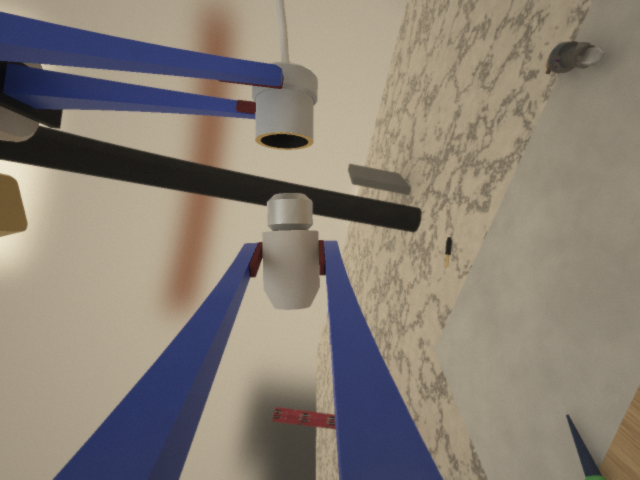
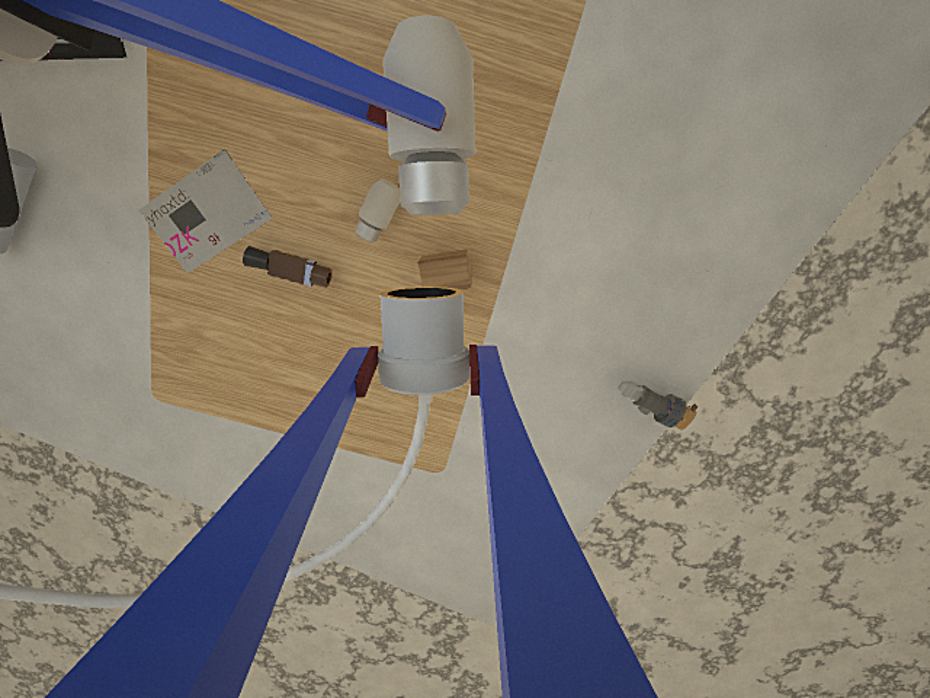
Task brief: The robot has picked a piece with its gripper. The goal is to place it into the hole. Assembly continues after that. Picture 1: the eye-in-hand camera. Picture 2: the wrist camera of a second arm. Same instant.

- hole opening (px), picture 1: [284, 141]
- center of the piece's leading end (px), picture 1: [289, 195]
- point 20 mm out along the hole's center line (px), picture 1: [284, 195]
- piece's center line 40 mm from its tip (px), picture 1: [292, 300]
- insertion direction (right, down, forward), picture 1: [0.01, -1.00, 0.02]
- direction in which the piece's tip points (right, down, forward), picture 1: [-0.03, -1.00, 0.05]
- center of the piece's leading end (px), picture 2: [435, 214]
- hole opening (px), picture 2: [421, 292]
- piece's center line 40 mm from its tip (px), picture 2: [426, 38]
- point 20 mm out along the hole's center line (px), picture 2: [419, 212]
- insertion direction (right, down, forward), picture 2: [0.01, 0.97, 0.25]
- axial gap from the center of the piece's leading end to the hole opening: 19.6 mm
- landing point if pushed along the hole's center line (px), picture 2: [437, 291]
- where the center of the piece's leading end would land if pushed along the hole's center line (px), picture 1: [289, 144]

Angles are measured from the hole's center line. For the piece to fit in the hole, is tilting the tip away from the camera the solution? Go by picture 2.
Yes

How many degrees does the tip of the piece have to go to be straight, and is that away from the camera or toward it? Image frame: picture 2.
2°, away from the camera

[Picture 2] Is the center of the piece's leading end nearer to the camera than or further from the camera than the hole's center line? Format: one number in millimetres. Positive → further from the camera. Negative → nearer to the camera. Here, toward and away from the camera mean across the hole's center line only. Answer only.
1.4

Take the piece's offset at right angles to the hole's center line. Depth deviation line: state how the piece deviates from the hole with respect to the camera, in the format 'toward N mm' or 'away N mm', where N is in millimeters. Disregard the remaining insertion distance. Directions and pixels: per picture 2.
away 1.4 mm

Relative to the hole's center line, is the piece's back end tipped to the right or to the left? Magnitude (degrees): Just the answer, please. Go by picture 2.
left, 1°
